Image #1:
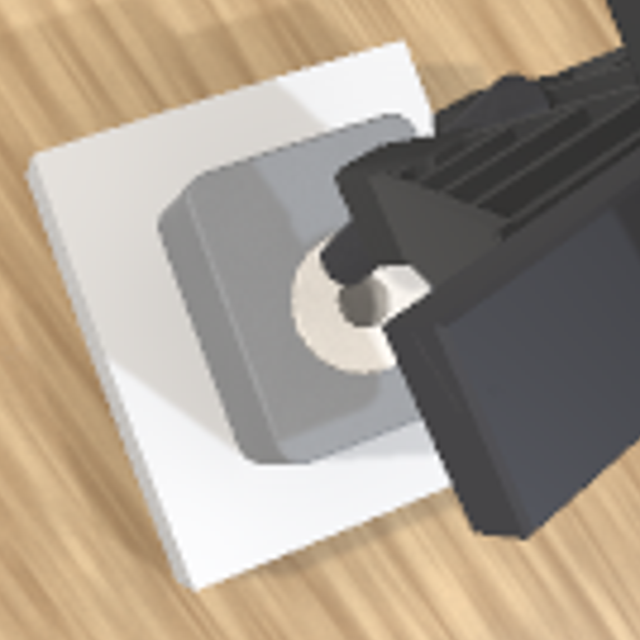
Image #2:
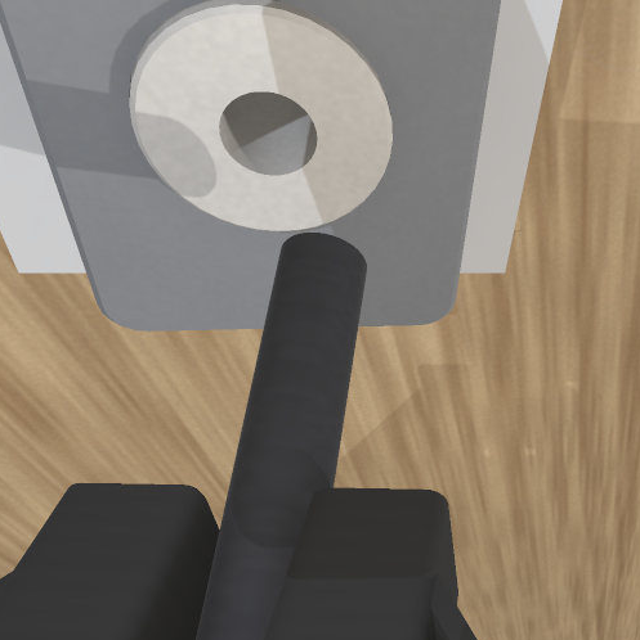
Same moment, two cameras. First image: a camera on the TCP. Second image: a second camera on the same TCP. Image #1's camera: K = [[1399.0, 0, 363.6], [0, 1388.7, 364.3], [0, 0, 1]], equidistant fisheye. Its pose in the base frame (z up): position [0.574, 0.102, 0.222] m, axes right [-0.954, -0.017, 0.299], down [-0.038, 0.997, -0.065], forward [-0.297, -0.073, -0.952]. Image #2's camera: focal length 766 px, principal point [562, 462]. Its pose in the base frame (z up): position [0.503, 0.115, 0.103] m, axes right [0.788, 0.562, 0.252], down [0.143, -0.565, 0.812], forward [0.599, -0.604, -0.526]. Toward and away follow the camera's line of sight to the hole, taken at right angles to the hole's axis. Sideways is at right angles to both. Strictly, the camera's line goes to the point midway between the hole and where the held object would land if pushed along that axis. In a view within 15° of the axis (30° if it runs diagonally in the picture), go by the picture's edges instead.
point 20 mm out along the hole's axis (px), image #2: [284, 309]
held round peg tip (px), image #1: [345, 261]
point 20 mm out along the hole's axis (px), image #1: [412, 283]
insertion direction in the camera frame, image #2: [-0.25, -0.81, 0.53]
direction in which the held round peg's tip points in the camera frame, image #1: [-0.42, 0.31, 0.85]
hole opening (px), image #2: [269, 135]
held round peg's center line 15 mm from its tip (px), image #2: [294, 421]
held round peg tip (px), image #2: [324, 261]
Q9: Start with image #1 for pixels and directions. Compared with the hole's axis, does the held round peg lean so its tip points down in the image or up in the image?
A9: down
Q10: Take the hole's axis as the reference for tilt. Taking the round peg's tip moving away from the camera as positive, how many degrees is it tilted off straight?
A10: -14°
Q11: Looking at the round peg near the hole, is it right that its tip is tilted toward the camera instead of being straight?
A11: Yes
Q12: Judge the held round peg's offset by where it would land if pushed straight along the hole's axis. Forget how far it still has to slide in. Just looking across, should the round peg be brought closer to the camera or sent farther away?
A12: farther away
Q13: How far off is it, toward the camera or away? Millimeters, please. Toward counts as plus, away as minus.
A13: +3.2 mm
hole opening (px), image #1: [363, 301]
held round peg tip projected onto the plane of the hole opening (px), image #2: [315, 196]
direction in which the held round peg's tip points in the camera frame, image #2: [0.01, -0.90, 0.43]
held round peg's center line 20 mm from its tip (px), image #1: [415, 198]
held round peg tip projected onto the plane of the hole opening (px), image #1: [326, 270]
